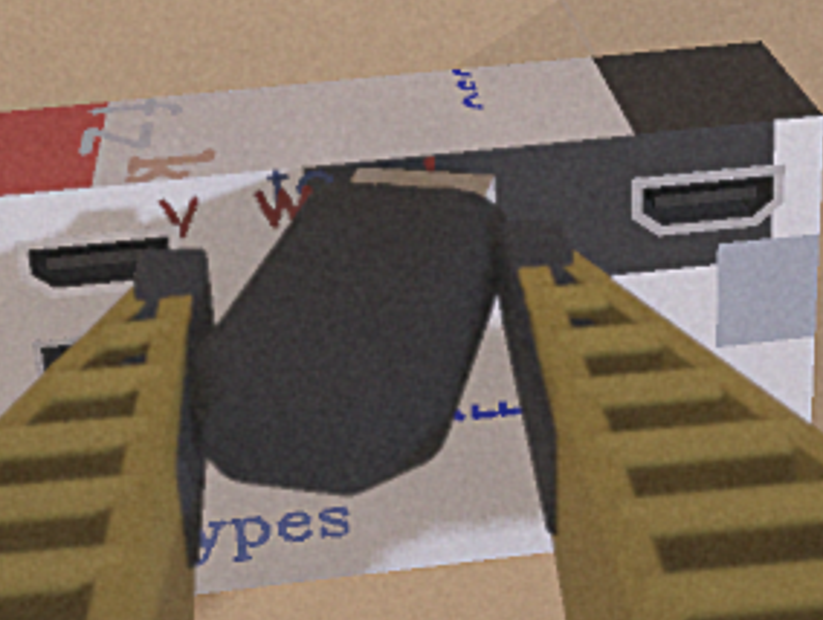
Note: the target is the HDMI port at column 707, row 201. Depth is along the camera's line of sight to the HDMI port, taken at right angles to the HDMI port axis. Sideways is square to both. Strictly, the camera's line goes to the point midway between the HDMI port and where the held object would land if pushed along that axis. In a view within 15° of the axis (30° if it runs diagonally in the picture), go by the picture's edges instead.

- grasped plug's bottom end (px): [427, 191]
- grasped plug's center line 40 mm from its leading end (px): [306, 417]
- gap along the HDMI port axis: 2.7 mm
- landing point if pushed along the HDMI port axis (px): [424, 177]
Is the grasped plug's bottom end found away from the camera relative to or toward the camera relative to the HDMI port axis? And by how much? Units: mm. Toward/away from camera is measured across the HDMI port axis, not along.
toward, 15.8 mm
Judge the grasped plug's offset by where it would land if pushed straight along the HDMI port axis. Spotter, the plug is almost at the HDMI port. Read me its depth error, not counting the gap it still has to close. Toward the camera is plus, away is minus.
+15.8 mm
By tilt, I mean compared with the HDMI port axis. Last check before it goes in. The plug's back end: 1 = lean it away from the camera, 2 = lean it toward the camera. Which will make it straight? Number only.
1
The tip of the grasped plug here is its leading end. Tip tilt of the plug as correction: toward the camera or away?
As correction, the tip should be tilted 13° toward the camera.
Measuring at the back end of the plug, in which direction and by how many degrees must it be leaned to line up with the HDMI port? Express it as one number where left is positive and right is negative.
-16°
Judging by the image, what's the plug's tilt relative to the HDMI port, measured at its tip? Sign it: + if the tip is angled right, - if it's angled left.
16°
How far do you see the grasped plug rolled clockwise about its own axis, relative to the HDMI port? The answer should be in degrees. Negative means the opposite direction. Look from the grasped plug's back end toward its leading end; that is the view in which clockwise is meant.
0
